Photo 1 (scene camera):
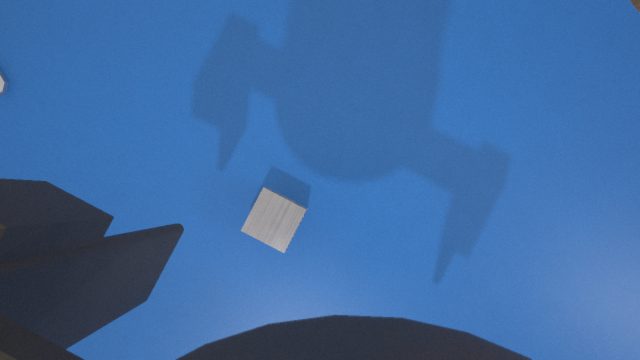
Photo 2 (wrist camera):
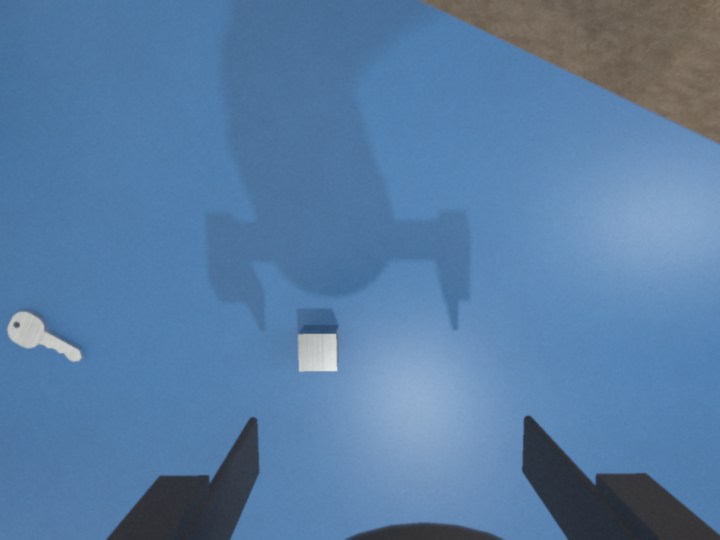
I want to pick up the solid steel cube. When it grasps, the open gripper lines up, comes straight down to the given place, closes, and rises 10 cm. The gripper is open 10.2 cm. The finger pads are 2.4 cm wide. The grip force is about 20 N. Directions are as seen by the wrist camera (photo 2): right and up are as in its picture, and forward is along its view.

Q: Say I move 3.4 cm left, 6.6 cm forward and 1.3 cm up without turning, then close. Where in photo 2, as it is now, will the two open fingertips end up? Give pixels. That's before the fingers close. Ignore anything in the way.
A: (229, 367) and (410, 365)

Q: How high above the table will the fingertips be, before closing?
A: 1.0 cm

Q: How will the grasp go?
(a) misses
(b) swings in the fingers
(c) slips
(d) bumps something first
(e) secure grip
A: e
